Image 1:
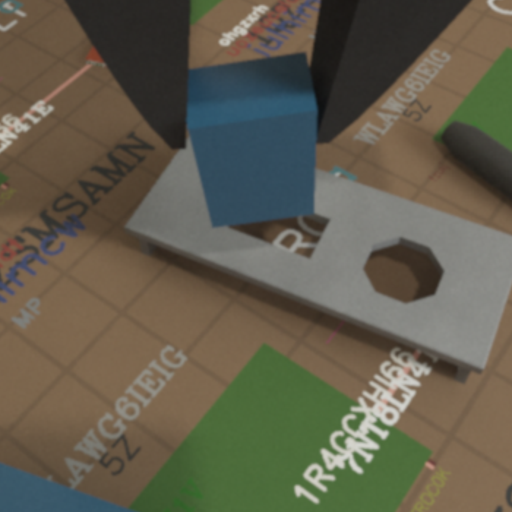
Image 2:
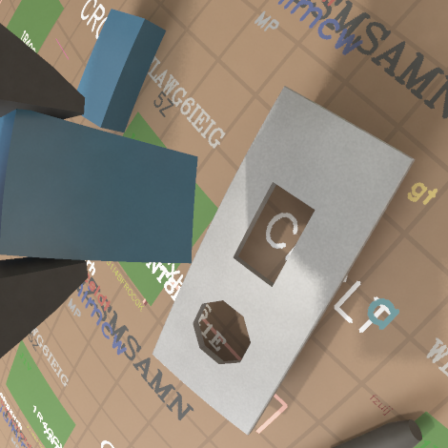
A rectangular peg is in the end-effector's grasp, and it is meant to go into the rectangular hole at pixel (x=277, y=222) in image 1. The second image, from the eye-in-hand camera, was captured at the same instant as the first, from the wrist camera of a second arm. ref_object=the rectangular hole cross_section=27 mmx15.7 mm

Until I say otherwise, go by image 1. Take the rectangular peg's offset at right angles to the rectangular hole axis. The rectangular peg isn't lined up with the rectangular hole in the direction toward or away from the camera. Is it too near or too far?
Too near
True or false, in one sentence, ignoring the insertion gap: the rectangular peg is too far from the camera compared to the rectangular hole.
False, it is not too far from the camera.
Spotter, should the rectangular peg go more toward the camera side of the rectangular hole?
No
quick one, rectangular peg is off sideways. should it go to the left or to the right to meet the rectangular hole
to the right
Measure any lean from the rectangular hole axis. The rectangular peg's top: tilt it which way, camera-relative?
Away from the camera.
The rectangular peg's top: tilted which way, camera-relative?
Toward the camera.
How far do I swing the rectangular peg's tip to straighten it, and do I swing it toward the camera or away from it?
13°, toward the camera
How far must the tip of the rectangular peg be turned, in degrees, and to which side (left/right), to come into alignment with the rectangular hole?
4 degrees, left
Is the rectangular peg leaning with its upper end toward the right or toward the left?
Its upper end is leaning toward the left.
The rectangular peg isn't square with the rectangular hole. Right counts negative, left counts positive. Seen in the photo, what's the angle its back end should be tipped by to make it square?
-4°
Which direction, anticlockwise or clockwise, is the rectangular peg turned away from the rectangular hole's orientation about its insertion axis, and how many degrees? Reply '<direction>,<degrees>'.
anticlockwise,32
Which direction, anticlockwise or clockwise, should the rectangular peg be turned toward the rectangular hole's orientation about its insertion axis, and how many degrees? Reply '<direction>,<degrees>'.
clockwise,32
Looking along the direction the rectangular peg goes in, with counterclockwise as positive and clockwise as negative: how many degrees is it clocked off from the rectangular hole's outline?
32°
